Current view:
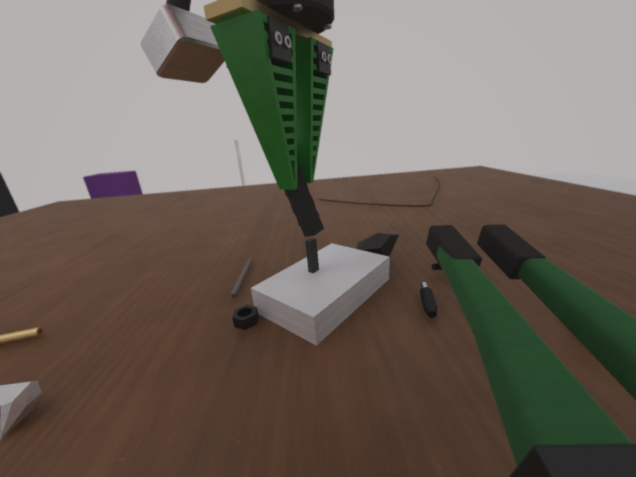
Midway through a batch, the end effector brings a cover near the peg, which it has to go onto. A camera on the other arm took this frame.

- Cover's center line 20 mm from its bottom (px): x=304, y=207
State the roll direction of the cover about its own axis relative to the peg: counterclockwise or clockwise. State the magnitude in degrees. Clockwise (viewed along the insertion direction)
Hard to tell from this view: probably between 22° clockwise and 6° counterclockwise. A closer look or another angle would help.
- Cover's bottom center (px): x=314, y=232
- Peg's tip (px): x=310, y=239
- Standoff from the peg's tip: 6.5 mm
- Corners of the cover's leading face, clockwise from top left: x=304, y=237, x=314, y=230, x=324, y=228, x=314, y=235
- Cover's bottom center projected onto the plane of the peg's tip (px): x=315, y=241
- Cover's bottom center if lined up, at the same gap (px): x=310, y=231
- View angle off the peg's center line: 69°
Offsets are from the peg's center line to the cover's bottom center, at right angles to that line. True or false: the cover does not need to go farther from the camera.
False
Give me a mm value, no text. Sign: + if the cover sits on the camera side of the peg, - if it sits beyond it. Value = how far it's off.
4.4
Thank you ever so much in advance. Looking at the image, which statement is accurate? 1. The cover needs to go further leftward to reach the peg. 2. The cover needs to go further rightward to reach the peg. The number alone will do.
1
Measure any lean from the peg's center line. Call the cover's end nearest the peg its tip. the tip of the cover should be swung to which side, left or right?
left
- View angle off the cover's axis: 76°
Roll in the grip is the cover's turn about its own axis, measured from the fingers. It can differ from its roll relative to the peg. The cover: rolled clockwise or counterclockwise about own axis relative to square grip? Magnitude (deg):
Hard to tell from this view: probably between 20° clockwise and 8° counterclockwise. I'd look again from closer, or from another side.
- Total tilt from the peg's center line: 18°
